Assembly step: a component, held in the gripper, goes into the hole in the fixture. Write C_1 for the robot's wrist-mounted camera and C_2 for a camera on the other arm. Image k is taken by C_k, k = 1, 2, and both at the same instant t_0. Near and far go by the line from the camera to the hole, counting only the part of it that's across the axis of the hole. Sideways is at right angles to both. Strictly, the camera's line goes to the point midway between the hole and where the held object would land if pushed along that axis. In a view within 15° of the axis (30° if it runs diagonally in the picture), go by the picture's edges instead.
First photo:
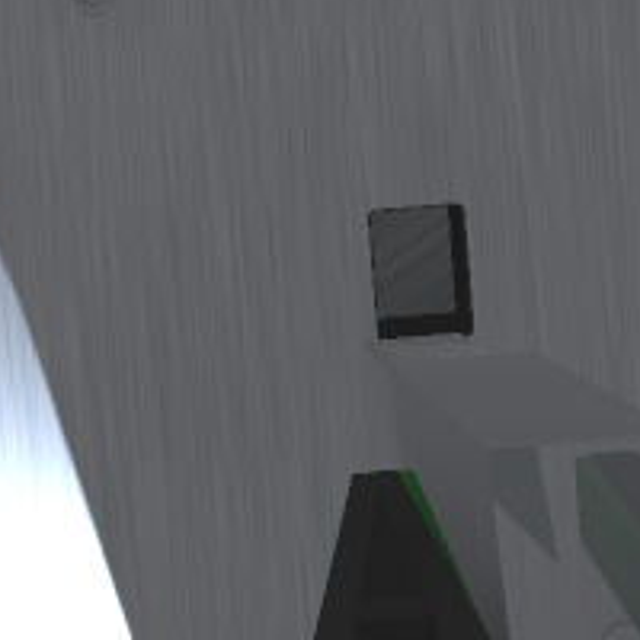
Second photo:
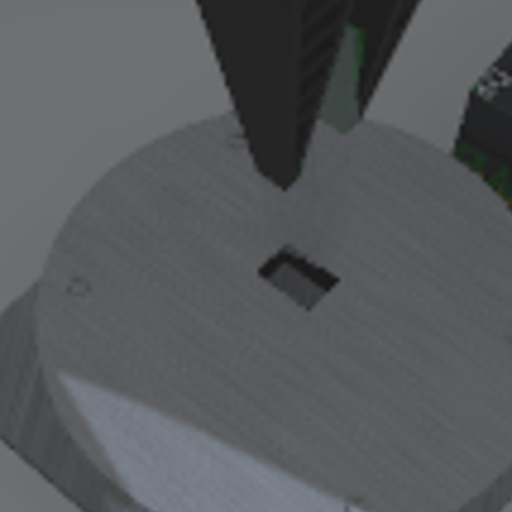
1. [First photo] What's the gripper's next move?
Swing the component's rear end 6° to the left and 9° further from the camera, pivoting on its tip. Shift the component 6.7 mm to the right and 1.8 mm nearer to the camera. Then guide it straight in.
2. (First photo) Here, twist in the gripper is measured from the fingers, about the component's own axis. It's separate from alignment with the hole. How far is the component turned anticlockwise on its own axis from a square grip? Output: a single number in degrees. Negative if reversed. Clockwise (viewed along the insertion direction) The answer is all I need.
0
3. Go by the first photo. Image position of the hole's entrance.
(421, 273)
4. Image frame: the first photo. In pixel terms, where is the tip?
(418, 412)
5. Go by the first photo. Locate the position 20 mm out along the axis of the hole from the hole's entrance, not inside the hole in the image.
(470, 345)
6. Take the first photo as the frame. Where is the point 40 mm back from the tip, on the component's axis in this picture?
(570, 562)
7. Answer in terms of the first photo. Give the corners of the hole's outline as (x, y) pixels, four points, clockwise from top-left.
(370, 212), (461, 205), (471, 334), (380, 341)
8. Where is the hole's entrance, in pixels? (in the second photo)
(298, 276)
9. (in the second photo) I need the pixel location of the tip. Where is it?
(308, 240)
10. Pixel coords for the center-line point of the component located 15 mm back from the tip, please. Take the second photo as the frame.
(304, 179)
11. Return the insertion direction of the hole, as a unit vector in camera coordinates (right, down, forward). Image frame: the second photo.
[0.05, 0.46, 0.89]
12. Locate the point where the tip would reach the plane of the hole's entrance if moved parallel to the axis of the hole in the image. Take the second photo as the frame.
(298, 306)
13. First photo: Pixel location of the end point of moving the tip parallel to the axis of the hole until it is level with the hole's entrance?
(372, 322)
